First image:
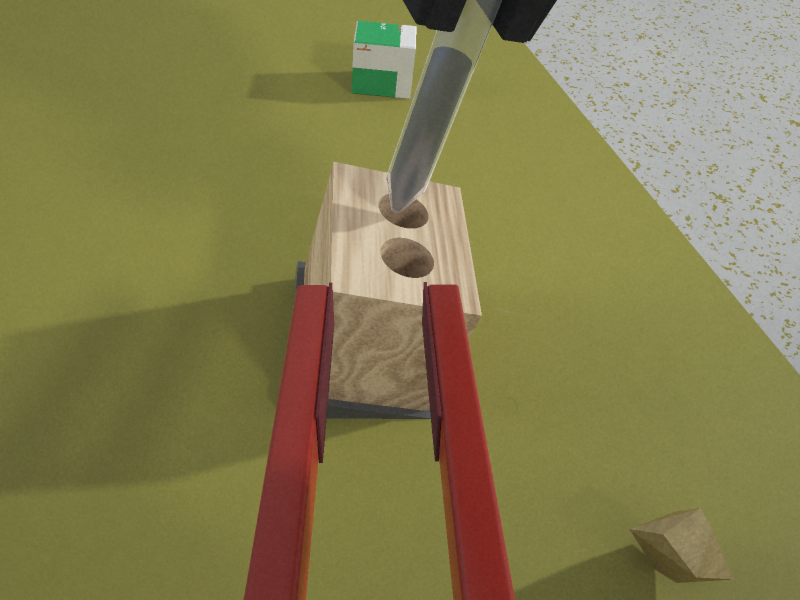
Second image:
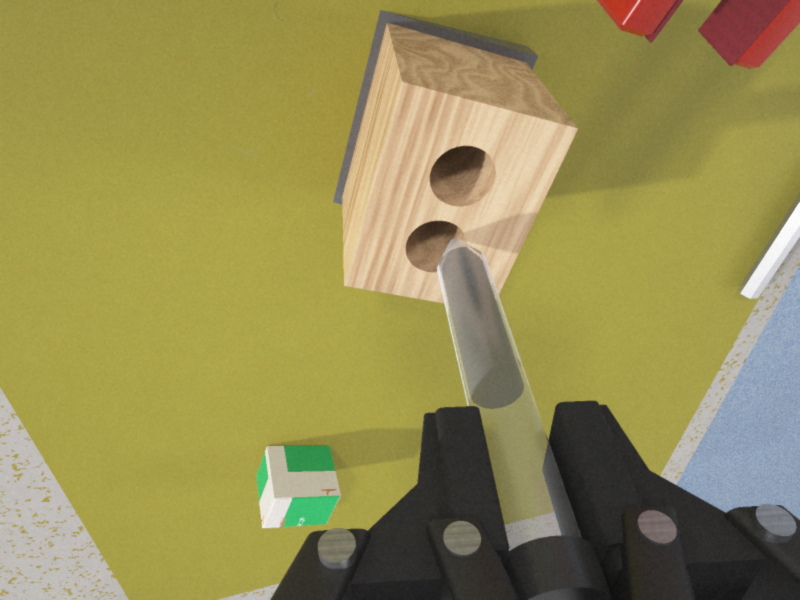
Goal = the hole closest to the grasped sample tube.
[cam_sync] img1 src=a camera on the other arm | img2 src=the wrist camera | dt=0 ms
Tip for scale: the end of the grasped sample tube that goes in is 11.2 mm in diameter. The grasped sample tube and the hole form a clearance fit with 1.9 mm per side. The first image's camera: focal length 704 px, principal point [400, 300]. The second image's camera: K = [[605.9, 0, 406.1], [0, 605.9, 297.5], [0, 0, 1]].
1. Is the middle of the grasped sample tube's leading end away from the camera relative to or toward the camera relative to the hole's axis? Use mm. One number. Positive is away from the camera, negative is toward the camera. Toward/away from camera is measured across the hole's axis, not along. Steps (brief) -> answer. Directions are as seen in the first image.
The first image: tip at [396, 210], hole at [403, 210]
The second image: tip at [455, 243], hole at [436, 247]
Let g be the gap along the axis, d the offset away from the first image's camera, and s the offset to the right in the first image
s ≈ -2.0 mm
In the first image it looks -0.7 mm out along the axis: 0.79 g + 0.61 d = -0.7
In the second image it looks 4.6 mm across the axis (right is positive): -0.71 d - 0.7 s = 4.6
Solving: g = 2.6 mm, d = -4.5 mm
So: -4.5
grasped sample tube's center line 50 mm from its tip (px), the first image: [457, 46]
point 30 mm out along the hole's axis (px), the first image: [437, 122]
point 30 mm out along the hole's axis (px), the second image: [455, 329]
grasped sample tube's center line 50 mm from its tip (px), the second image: [500, 403]
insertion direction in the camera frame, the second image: [-0.09, -0.62, 0.78]
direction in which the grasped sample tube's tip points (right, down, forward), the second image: [-0.09, -0.62, 0.78]
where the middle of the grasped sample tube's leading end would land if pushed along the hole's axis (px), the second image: [453, 237]
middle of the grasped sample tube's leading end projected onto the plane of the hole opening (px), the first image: [393, 216]
